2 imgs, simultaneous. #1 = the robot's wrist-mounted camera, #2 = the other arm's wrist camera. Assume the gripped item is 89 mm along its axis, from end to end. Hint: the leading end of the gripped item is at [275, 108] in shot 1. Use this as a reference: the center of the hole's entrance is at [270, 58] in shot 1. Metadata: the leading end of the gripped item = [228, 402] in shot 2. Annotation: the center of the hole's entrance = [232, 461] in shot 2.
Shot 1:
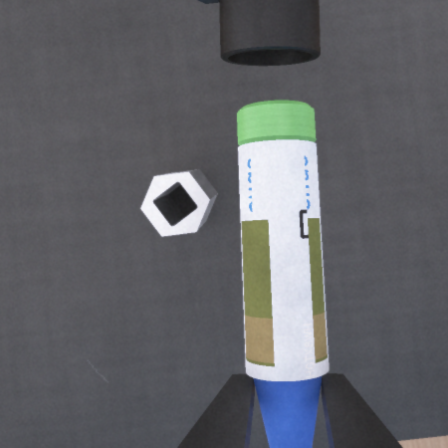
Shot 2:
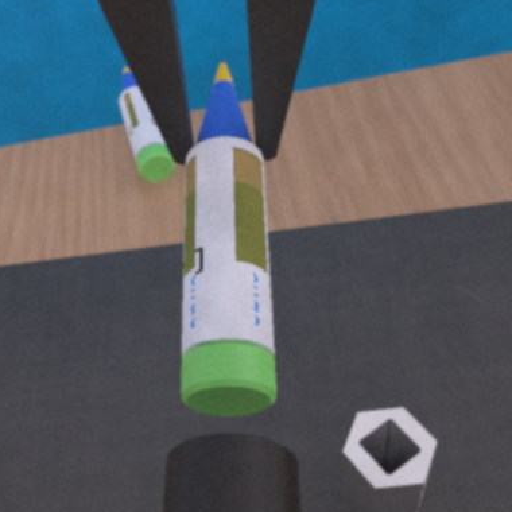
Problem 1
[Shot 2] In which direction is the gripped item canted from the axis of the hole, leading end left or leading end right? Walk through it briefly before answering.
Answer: Leading end at [228, 402]
50 mm back along its center line: [224, 187]
If it were straight, that would be at [232, 208]
The difference has a component of 7.7 px left
At about 4.38 px/mm, that's 7.7 / 4.38 = 1.8 mm
Its tail end leans asin(1.8 / 50) = 2° that way, so its leading end points right
Answer: right
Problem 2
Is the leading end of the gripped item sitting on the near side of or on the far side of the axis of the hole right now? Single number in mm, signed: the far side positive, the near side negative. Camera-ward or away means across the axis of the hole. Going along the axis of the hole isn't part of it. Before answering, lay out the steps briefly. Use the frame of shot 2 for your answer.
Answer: Shot 2: leading end at [228, 402], hole at [232, 461]
Shot 1: leading end at [275, 108], hole at [270, 58]
Let g be the gap along the axis, d the offset away from shot 2's camera, and s the offset to the right in shot 2
s ≈ -0.8 mm
In shot 2 it looks 10.6 mm out along the axis: 0.91 g - 0.4 d = 10.6
In shot 1 it looks 11.5 mm out along the axis: 0.98 g + 0.18 d + 0.02 s = 11.5
Solving: g = 11.7 mm, d = 0.2 mm
Answer: 0.2
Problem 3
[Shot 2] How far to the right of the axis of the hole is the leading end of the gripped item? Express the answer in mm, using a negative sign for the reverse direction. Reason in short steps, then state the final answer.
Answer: Leading end at [228, 402], hole at [232, 461]
Gap along the axis ≈ 11.7 mm
Pushed straight in, it lands at [227, 462]
Its miss has a component of 4.7 px left
Scale that way ≈ 5.71 px/mm
Offset = 4.7 / 5.71 = 0.8 mm
Answer: -0.8
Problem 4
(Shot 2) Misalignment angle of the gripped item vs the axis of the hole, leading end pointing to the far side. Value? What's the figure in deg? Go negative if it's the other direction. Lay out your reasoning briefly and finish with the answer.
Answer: Leading end at [228, 402]
50 mm back along its center line: [224, 187]
If it were straight, that would be at [232, 208]
The difference has a component of 22.2 px to the near side
At about 3.08 px/mm, that's 22.2 / 3.08 = 7.2 mm
Its tail end leans asin(7.2 / 50) = 8° that way, so its leading end points to the far side
Answer: 8
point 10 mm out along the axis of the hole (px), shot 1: [271, 101]
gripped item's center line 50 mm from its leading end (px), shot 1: [285, 334]
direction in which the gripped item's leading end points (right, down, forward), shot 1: [-0.04, -0.99, 0.15]
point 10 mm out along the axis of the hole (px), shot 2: [232, 410]
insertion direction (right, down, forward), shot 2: [-0.05, 0.75, -0.65]
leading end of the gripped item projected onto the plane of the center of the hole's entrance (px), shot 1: [274, 57]
